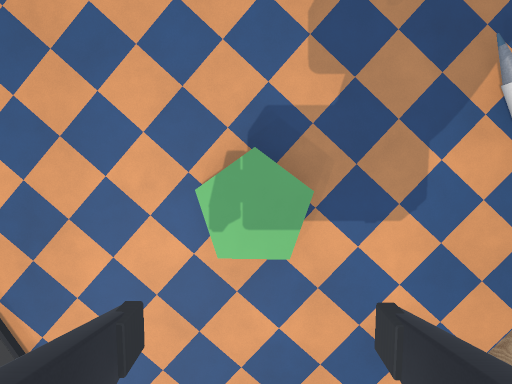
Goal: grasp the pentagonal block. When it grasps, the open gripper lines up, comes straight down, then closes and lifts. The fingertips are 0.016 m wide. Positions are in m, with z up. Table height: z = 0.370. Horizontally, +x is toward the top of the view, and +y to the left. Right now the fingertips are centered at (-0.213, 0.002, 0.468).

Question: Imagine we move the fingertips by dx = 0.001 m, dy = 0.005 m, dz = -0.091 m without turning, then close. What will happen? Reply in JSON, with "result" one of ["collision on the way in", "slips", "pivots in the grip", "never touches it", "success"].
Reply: {"result": "success"}
